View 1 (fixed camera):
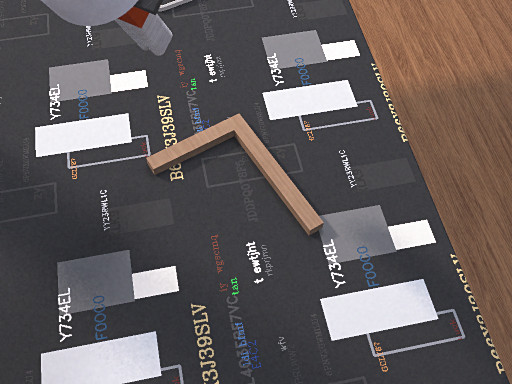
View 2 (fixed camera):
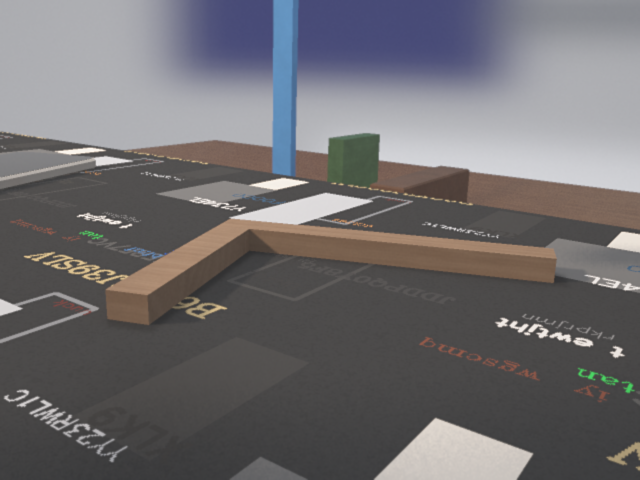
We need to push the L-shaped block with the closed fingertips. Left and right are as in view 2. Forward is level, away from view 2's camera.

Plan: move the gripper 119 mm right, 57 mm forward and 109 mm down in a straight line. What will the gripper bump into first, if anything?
Nothing
